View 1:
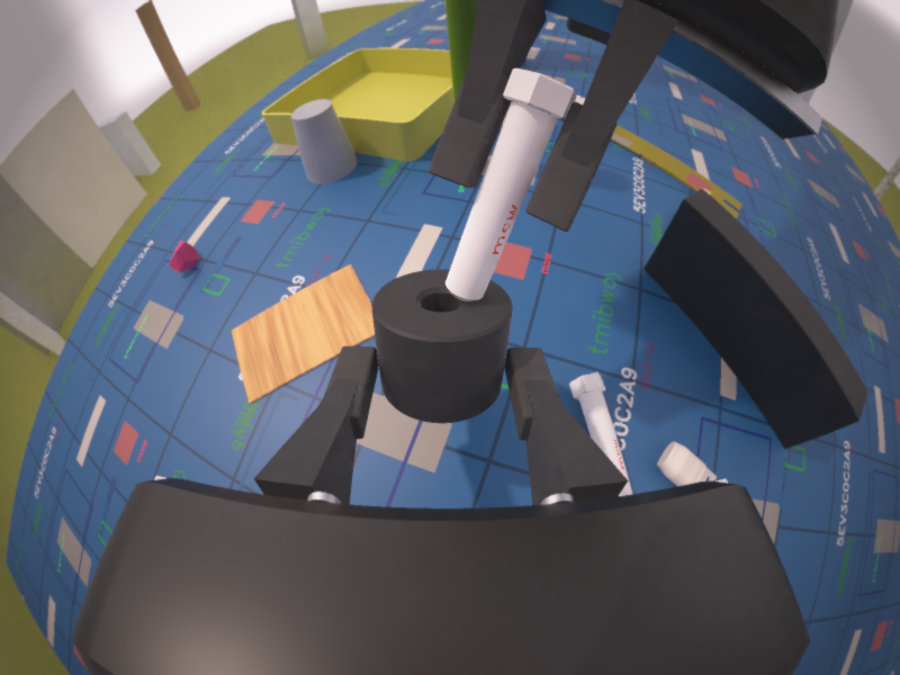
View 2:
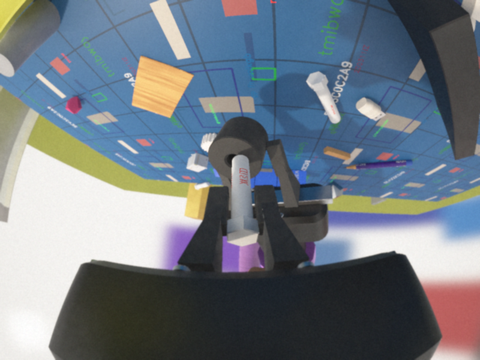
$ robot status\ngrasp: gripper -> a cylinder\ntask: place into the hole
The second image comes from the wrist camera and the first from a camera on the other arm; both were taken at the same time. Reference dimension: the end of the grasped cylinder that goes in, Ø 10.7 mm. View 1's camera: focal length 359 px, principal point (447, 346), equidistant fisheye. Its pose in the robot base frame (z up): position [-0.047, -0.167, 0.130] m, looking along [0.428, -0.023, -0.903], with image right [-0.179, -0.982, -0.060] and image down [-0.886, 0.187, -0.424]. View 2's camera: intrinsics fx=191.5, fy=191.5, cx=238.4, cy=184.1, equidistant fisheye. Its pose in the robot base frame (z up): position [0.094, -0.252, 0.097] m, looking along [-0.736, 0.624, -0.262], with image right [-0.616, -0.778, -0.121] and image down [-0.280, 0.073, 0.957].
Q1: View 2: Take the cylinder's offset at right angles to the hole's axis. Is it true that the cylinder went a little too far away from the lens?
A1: No
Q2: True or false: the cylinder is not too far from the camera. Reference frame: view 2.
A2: True
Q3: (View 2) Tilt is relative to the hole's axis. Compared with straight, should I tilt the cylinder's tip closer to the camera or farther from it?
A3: Closer to the camera.
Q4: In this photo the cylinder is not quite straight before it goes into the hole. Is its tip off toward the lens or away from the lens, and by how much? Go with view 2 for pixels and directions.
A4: Away from the lens, 9.5°
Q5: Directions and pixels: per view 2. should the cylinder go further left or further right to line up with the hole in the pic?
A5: further left
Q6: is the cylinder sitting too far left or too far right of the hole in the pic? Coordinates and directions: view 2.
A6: too far right
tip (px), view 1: (462, 293)
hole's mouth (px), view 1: (441, 298)
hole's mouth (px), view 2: (233, 161)
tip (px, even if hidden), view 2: (240, 160)
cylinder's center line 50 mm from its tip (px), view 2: (242, 222)
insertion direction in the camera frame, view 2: [0.26, -0.71, 0.65]
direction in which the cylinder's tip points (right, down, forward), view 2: [-0.01, -0.68, 0.73]
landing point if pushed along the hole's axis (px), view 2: (240, 159)
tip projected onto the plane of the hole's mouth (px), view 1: (462, 297)
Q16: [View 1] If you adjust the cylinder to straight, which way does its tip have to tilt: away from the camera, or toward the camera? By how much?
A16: Toward the camera, 1.7 degrees
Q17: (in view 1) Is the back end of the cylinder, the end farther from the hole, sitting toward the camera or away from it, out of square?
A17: Toward the camera
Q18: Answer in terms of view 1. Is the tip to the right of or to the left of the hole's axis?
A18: right
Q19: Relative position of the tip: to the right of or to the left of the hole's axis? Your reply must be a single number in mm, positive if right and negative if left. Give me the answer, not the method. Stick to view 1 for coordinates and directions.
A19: +5.8
